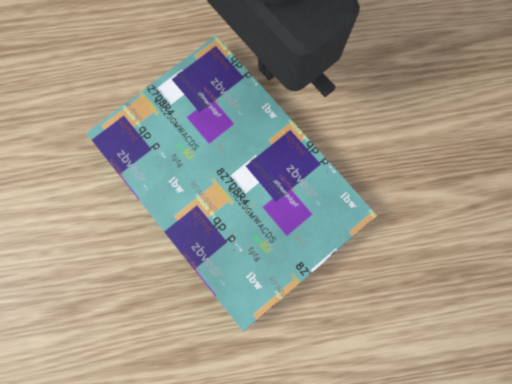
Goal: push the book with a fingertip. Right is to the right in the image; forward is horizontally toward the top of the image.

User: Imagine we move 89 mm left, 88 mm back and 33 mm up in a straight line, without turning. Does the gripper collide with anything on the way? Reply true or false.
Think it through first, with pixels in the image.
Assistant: Path of the gripper's tip: [269, 70] to [158, 154]
Height above the table: 8 mm to 41 mm
After 13 mm, a finger hits the book at [253, 82].
Answer: true
